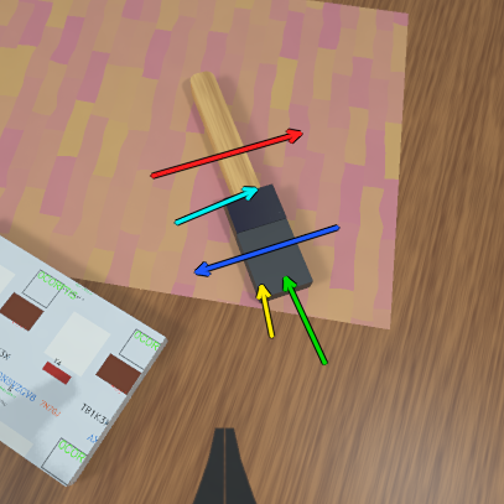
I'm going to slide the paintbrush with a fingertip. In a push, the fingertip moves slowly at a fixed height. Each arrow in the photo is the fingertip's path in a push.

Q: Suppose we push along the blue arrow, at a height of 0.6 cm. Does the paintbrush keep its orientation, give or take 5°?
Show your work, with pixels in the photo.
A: The push goes from (337, 227) to (197, 272).
In the photo, it goes mostly left.
The center of mass is at (245, 191).
The push's line passes below the center of mass.
Pushing left, below the center of mass, turns it clockwise.
Answer: No.
